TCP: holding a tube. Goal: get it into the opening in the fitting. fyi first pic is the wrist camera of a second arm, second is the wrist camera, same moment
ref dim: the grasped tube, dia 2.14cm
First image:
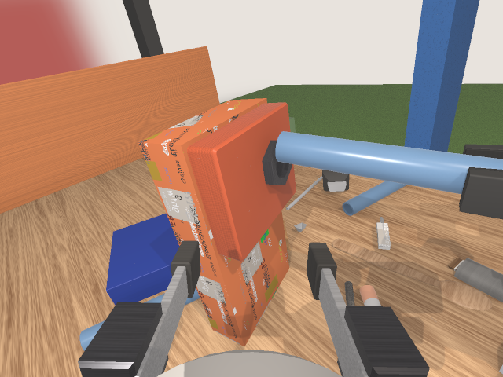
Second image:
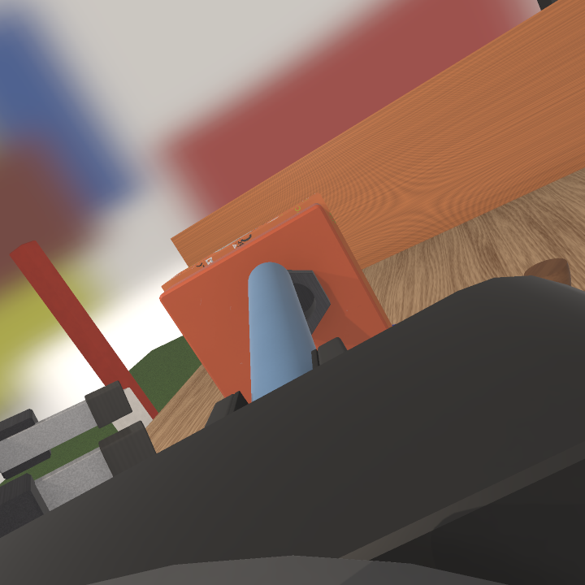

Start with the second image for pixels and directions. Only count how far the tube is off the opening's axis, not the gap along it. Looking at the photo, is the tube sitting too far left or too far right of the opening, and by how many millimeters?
Too far left, 11.8 mm

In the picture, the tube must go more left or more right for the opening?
More right

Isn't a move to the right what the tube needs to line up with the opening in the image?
Yes

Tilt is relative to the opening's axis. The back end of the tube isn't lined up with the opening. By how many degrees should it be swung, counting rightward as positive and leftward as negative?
-6.7°

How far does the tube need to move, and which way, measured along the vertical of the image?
11.6 mm toward the bottom

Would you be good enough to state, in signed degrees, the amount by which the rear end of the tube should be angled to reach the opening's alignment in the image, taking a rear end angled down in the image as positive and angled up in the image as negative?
-4.6°
